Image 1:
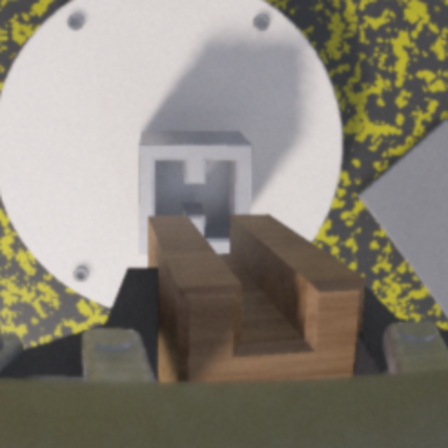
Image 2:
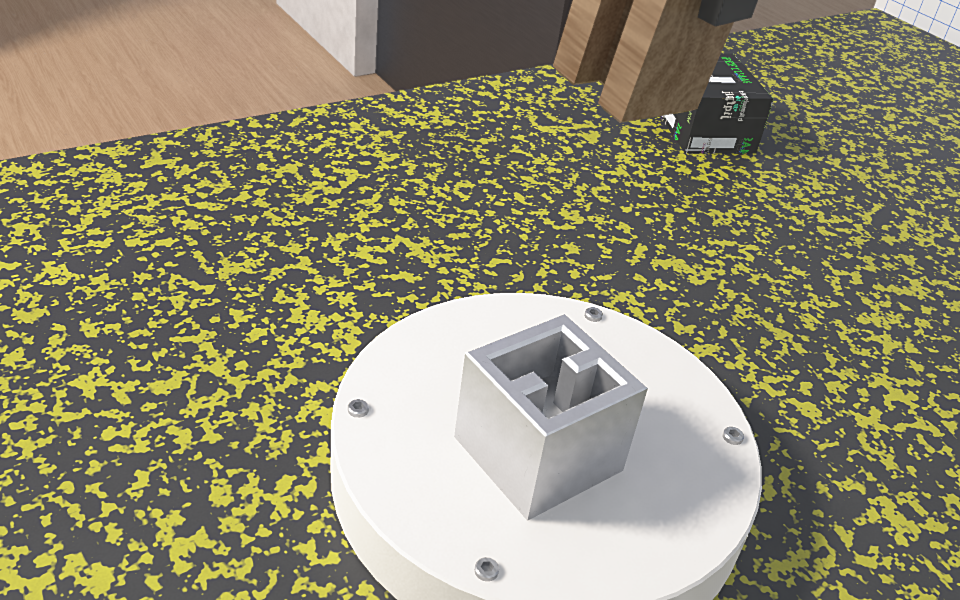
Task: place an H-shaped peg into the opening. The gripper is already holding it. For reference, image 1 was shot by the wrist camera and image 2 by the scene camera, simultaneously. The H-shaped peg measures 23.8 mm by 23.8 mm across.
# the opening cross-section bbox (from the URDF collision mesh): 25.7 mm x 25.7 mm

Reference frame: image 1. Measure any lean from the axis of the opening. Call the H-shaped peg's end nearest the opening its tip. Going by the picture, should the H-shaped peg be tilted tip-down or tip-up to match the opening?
tip-up
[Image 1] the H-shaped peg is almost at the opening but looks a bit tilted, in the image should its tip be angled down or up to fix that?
its tip should be angled up.
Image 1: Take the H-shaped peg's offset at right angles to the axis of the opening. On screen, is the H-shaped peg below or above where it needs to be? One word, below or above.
above
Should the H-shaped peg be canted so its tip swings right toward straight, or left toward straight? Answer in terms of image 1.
Right
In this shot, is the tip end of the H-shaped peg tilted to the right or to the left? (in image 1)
It's tilted to the left.
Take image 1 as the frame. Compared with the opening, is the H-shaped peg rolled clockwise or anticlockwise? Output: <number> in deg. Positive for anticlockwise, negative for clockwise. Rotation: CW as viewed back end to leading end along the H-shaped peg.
0
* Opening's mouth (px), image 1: (195, 200)
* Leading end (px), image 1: (207, 273)
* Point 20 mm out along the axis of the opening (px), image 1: (198, 216)
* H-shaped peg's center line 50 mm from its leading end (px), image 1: (272, 374)
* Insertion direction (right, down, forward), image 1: [0.00, -0.20, 0.98]
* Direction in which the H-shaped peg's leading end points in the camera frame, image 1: [-0.09, -0.12, 0.99]
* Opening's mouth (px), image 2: (556, 369)
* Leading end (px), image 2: (623, 92)
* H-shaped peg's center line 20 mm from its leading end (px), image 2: (654, 8)
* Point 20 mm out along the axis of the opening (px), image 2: (568, 312)
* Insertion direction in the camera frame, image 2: [-0.11, 0.78, 0.62]
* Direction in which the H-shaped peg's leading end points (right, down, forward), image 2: [-0.23, 0.75, 0.62]
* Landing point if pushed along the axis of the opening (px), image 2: (564, 359)
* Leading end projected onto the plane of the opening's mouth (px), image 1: (189, 186)
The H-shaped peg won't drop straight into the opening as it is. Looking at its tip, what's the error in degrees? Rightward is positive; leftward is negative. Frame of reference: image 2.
-7°
